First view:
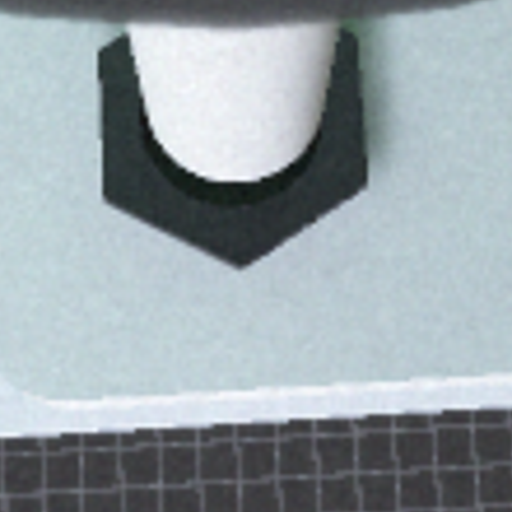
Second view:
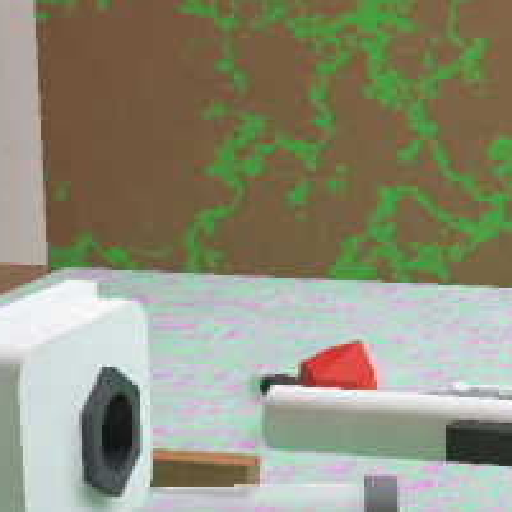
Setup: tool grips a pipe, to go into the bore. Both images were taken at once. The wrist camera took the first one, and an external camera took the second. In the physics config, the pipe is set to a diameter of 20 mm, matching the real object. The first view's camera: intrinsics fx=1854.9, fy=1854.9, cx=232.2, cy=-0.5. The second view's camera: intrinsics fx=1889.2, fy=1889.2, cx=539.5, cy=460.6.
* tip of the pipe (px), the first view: (234, 93)
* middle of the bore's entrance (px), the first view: (231, 115)
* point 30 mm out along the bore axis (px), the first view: (229, 64)
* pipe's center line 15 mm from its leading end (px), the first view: (234, 61)
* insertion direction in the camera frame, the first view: [0.01, 0.27, 0.96]
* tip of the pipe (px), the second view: (273, 417)
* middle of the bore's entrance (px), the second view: (118, 433)
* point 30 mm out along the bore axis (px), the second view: (208, 439)
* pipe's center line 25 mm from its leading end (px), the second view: (351, 422)
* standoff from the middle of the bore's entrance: 51 mm
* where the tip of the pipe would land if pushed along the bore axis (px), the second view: (116, 406)
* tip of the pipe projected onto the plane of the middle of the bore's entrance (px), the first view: (238, 176)

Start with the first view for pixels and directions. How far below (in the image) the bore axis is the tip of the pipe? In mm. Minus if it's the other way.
9

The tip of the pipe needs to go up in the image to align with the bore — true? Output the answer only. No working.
yes

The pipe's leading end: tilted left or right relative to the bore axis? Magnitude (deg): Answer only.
0.3 degrees left

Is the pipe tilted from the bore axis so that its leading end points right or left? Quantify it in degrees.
0.3 degrees left

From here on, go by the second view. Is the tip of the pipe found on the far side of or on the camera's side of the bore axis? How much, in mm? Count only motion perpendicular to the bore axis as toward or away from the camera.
3 mm to the camera's side

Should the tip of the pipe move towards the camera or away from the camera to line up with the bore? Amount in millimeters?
3 mm away
